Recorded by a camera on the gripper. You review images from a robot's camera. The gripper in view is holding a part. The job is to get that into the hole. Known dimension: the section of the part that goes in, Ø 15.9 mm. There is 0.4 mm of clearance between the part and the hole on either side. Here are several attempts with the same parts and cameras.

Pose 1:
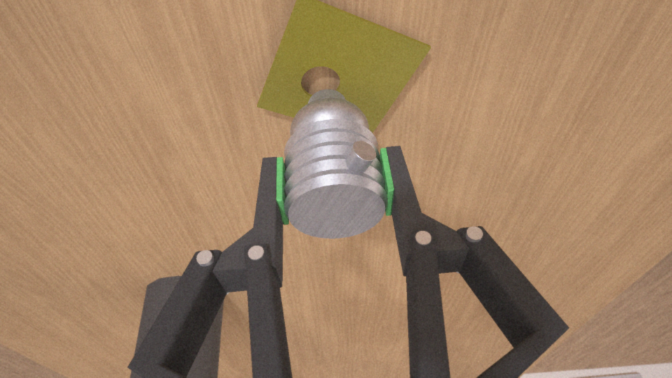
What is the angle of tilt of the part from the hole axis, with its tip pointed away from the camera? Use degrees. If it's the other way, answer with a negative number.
-2

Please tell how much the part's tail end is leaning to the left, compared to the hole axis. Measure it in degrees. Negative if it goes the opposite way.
0

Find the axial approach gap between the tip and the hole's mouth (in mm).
9.4 mm

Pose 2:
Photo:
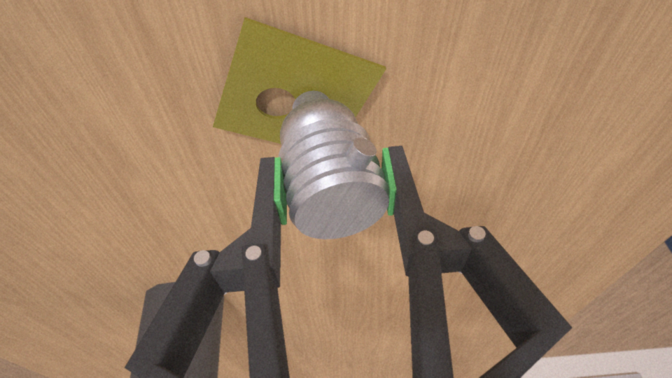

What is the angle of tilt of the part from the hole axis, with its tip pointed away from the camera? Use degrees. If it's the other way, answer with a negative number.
+1

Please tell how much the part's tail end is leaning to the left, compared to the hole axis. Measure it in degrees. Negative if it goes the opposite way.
-9

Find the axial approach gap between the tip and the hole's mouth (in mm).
1.5 mm

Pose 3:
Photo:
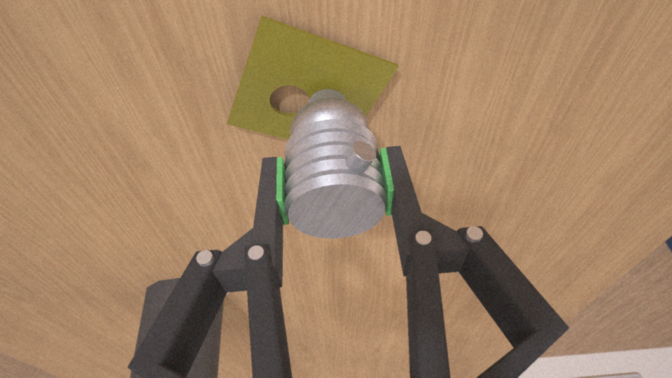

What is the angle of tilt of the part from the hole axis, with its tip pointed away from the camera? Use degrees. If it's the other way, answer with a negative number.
0

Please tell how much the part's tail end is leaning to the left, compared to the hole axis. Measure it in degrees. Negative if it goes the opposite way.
0

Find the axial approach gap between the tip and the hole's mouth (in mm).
3.8 mm

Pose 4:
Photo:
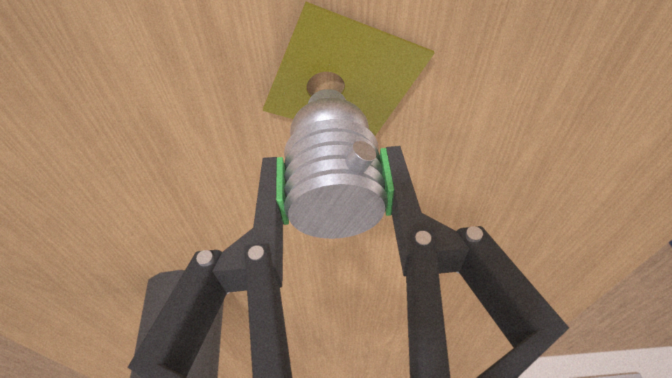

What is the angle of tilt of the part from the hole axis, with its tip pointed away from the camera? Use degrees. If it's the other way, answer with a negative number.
0

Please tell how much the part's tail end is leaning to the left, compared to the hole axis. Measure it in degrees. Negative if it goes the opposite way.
0

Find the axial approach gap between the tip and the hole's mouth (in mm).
10.1 mm

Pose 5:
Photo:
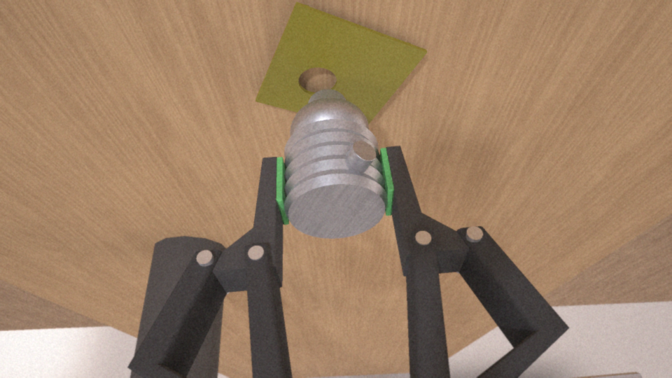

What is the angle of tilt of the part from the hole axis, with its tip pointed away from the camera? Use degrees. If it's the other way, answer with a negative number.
+7

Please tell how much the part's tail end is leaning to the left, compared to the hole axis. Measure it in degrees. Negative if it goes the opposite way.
-2

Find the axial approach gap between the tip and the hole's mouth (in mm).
12.8 mm

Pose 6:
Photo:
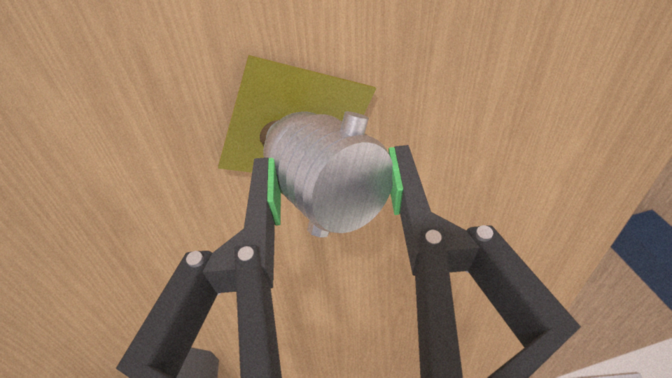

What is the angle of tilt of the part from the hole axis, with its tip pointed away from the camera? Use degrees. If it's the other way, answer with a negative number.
+11

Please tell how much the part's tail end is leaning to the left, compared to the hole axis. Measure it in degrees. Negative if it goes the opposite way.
-18

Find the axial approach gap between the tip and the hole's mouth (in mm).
4.0 mm

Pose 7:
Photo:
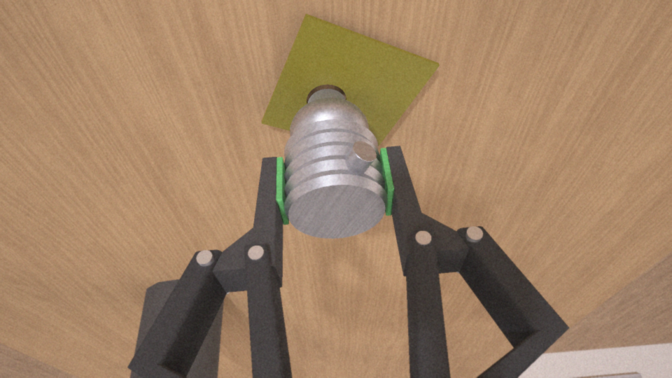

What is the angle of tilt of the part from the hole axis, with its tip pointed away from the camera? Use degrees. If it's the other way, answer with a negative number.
0

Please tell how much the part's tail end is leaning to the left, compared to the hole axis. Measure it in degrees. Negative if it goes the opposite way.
0

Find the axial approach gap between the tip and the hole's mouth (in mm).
1.3 mm

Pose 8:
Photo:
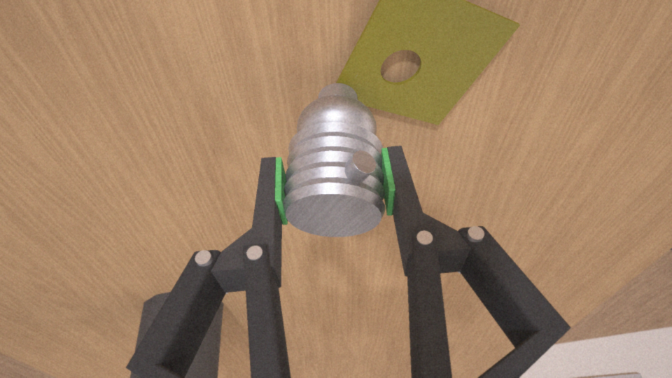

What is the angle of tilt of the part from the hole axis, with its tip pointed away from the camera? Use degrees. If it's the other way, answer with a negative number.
-4

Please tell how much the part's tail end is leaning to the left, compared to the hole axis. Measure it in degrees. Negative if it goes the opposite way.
+11

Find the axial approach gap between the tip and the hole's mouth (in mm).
3.5 mm
